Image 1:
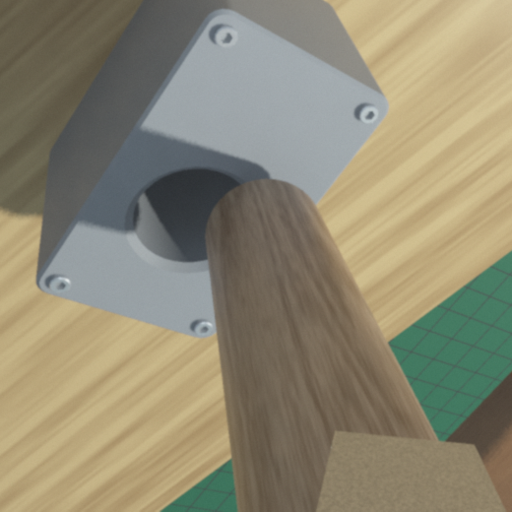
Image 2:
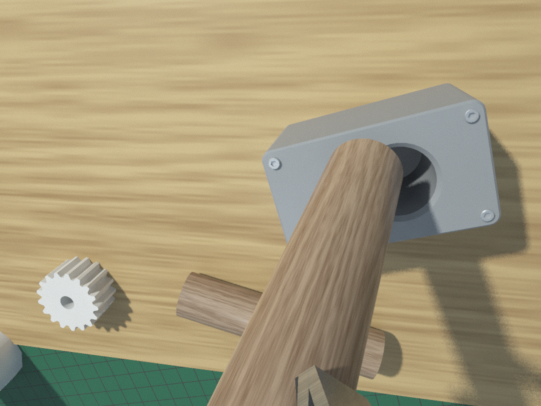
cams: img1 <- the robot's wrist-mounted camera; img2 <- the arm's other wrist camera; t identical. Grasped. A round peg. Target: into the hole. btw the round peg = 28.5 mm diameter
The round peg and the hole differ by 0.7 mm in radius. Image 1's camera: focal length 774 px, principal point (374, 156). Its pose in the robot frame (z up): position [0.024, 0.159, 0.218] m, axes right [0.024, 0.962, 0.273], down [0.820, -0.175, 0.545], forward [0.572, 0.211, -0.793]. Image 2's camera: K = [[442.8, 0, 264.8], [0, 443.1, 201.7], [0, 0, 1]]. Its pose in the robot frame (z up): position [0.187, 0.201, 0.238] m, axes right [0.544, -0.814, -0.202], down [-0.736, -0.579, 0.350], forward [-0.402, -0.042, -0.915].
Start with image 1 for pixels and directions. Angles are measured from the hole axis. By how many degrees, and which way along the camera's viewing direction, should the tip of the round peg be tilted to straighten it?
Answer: 17° toward the camera
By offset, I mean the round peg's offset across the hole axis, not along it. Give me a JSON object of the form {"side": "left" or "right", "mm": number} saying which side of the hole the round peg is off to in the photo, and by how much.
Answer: {"side": "right", "mm": 16}
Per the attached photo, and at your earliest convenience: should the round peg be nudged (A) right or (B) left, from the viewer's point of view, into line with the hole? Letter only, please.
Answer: B
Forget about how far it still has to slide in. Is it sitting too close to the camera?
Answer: Yes
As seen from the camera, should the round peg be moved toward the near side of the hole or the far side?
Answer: far
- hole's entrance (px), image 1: (194, 222)
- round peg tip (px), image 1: (265, 234)
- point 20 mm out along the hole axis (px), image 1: (202, 274)
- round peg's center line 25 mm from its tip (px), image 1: (278, 278)
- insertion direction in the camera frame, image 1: [-0.27, -0.54, 0.79]
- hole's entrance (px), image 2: (398, 183)
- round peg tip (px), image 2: (364, 172)
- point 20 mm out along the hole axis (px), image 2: (402, 200)
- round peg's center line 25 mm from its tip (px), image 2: (351, 209)
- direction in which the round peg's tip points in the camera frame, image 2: [0.35, -0.55, 0.76]
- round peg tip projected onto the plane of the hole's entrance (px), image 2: (364, 163)
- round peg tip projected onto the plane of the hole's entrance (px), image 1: (257, 205)
